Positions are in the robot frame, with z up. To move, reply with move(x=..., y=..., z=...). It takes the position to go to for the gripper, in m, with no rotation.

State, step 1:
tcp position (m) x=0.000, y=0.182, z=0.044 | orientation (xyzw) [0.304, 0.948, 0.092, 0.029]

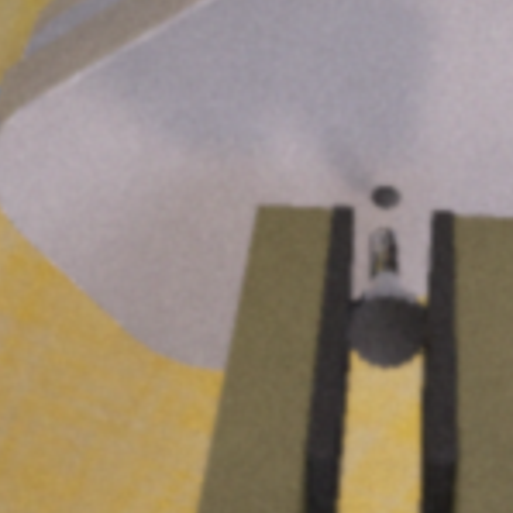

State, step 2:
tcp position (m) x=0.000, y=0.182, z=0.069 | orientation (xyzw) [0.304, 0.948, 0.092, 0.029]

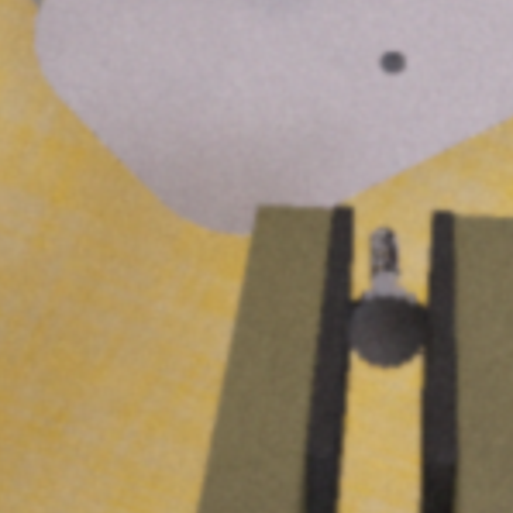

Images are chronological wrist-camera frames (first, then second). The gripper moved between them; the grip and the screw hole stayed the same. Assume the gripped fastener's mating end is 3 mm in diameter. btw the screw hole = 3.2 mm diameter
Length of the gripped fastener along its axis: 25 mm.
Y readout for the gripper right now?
0.182 m

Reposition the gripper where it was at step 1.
move(x=0.000, y=0.182, z=0.044)

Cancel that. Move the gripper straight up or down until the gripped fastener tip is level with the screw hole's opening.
move(x=0.000, y=0.182, z=0.038)
